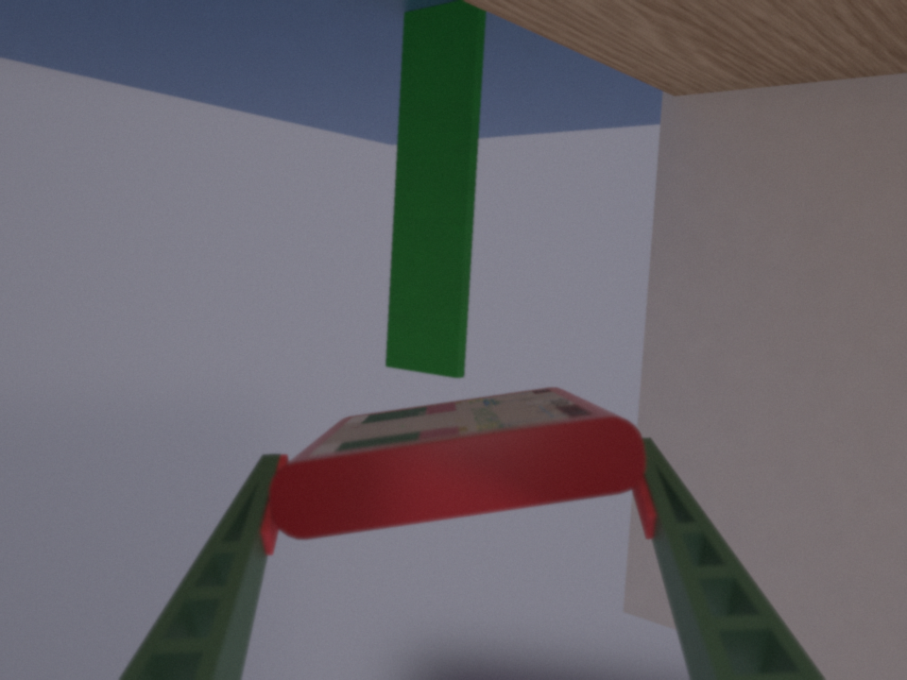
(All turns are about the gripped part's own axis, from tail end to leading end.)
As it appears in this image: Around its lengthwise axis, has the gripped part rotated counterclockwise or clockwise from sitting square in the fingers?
counterclockwise
